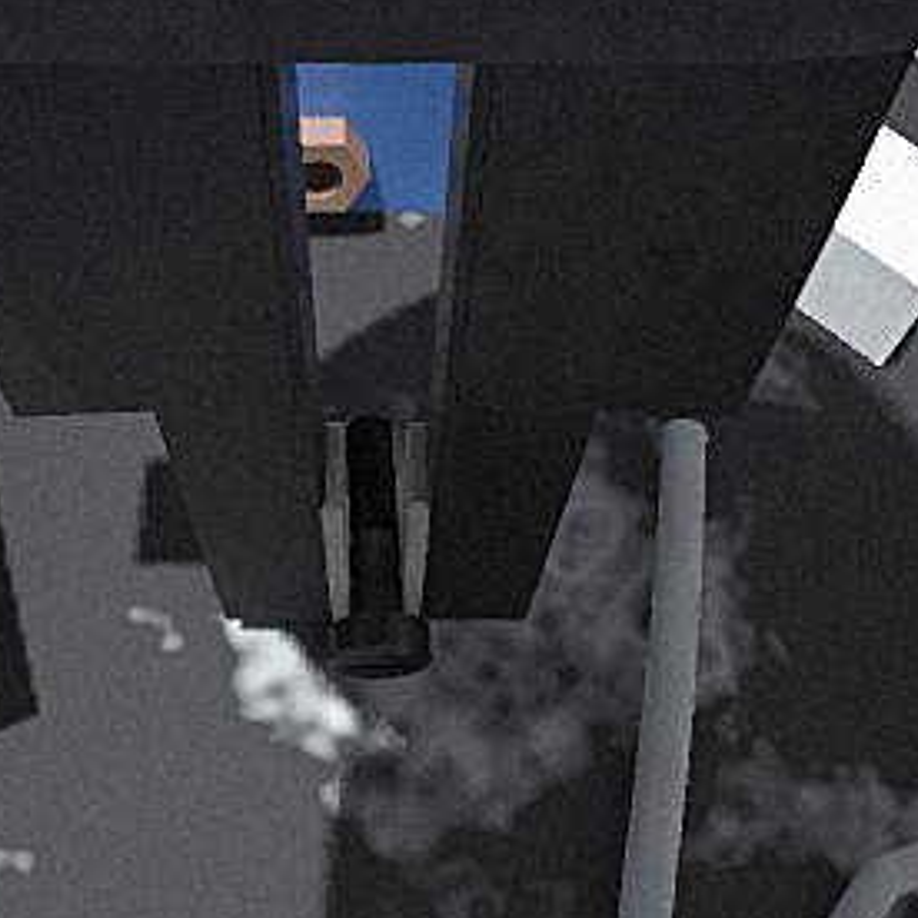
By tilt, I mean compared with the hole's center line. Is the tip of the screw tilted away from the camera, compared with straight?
No

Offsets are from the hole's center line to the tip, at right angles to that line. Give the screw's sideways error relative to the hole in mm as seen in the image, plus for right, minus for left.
+6.7 mm

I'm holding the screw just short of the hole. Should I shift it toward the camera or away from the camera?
I should shift it toward the camera.
